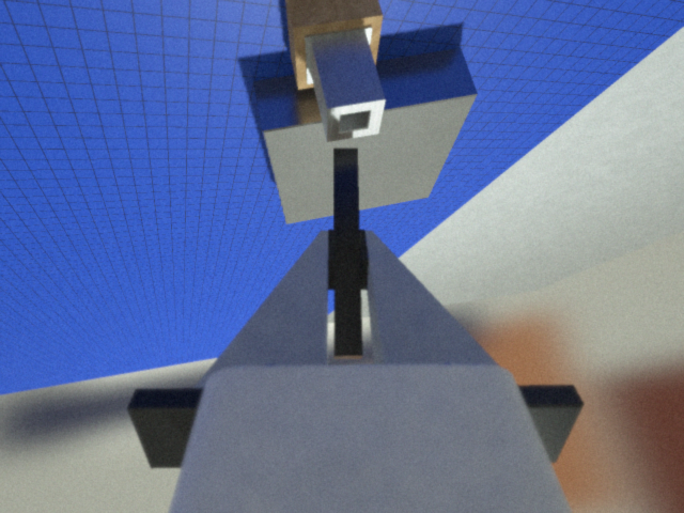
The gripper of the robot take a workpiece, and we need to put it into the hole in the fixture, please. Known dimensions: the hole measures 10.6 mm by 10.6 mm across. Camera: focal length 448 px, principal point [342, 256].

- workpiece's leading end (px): [345, 154]
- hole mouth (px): [354, 122]
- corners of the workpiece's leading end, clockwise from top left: [333, 147], [357, 148], [356, 160], [333, 160]
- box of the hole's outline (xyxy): [339, 110, 370, 132]
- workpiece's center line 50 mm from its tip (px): [346, 279]
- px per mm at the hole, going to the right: 2.8
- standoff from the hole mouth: 4 mm
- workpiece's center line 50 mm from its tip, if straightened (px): [375, 276]
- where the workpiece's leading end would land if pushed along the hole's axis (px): [342, 145]
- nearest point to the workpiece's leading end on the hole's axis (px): [357, 131]
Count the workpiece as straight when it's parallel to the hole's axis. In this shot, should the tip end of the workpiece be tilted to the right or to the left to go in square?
It should be tilted to the left.
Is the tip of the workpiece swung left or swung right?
It's swung right.
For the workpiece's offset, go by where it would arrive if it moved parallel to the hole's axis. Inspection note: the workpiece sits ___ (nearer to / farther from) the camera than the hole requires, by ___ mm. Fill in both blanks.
Farther from, 13 mm
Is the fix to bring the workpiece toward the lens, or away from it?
Toward the lens, 13 mm.
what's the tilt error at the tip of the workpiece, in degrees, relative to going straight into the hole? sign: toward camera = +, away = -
-3°
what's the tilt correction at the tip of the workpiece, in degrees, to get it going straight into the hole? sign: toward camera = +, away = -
+3°
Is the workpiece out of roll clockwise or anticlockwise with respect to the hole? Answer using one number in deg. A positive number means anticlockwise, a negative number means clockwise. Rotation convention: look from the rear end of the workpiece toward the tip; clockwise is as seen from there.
1
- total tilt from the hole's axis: 12°
